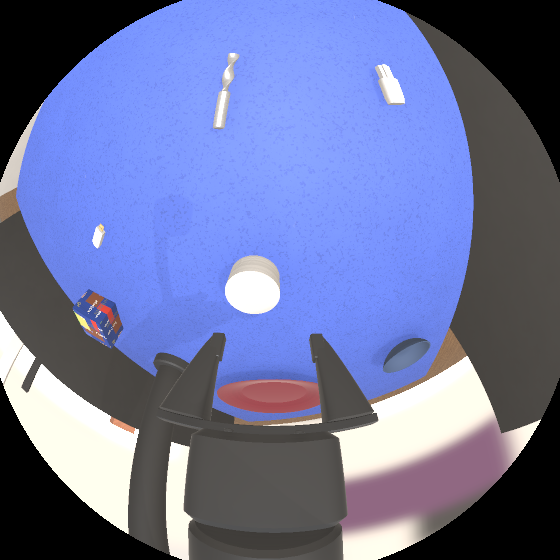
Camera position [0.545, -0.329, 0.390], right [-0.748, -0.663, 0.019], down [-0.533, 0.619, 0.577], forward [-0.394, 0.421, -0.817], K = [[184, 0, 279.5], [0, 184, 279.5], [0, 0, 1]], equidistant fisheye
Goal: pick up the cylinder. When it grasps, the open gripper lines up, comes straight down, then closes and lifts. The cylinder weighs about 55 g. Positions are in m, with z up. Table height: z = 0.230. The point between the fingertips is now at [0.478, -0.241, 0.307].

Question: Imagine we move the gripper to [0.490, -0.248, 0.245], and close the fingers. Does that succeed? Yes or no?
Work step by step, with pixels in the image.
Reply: Open fingertips: [231, 274] and [297, 274]
Their height above the table: 0.015 m
Way in: a finger hits the cylinder at [228, 286].
Answer: No

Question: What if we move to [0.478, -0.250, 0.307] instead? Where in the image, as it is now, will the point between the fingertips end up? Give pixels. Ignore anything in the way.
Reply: [275, 331]

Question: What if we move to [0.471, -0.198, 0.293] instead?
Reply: [245, 347]
